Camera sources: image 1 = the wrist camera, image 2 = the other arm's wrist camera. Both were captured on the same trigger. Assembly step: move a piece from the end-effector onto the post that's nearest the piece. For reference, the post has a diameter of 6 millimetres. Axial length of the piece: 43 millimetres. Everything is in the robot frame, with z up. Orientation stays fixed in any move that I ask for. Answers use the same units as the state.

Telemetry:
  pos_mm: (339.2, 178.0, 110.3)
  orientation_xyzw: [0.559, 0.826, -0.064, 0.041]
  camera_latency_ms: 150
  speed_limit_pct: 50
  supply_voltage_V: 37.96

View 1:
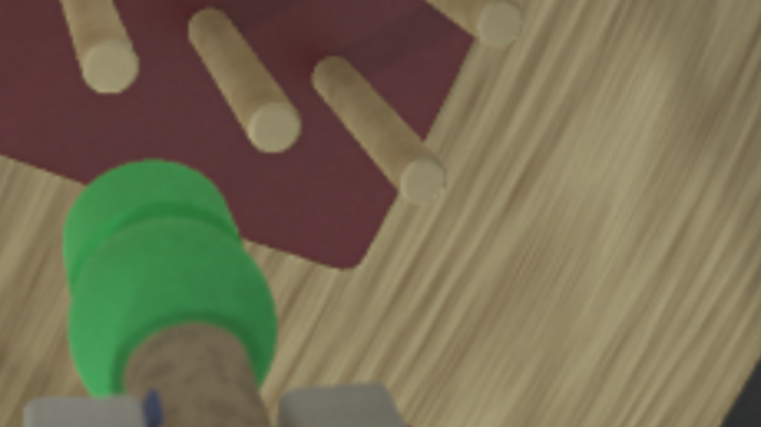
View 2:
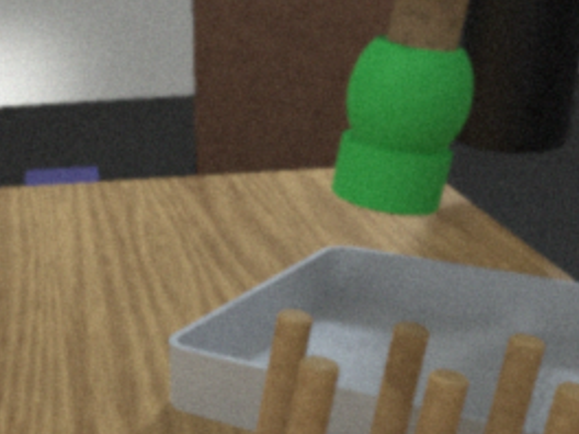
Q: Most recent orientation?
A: [0.559, 0.826, -0.064, 0.041]
